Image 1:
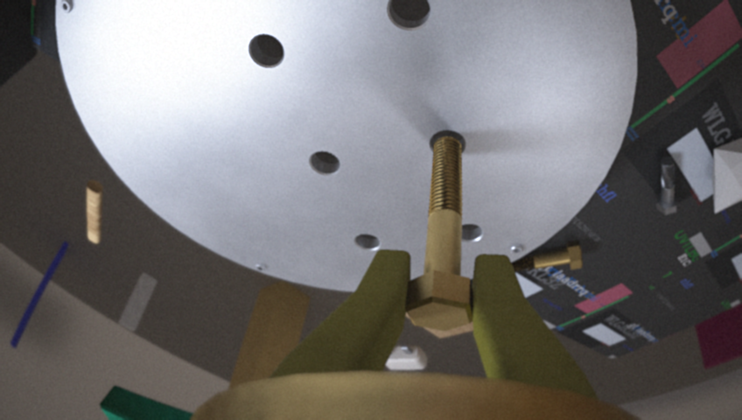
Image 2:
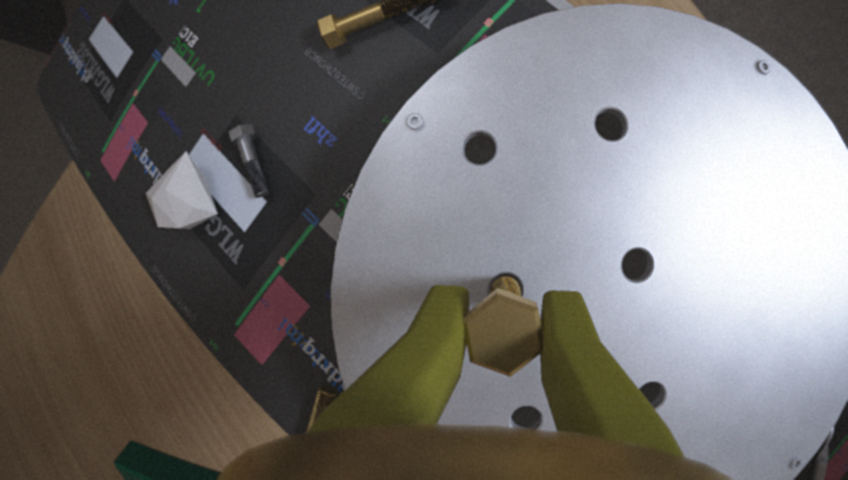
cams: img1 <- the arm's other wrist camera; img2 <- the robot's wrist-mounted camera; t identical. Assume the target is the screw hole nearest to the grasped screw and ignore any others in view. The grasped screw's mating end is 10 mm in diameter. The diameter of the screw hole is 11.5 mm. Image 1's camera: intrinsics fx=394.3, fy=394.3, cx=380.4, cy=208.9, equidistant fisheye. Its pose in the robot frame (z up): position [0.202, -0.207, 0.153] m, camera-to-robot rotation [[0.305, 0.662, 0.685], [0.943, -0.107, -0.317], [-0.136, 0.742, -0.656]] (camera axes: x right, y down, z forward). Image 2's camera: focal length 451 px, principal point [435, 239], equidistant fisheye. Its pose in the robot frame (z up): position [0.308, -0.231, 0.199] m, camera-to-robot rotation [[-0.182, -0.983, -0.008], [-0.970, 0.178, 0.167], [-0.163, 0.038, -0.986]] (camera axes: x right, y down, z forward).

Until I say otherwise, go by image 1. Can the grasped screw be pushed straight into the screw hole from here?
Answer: Yes. It's lined up and straight, so guide it straight in.
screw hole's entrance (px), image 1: [447, 144]
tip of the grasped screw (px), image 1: [447, 147]
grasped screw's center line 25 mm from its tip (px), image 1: [445, 200]
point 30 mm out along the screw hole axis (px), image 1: [445, 208]
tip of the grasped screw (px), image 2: [505, 290]
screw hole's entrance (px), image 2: [505, 289]
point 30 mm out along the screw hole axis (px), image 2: [504, 305]
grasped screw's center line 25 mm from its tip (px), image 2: [505, 303]
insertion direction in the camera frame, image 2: [0.16, -0.04, 0.99]
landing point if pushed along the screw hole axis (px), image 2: [505, 289]
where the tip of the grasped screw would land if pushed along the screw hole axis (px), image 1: [447, 144]
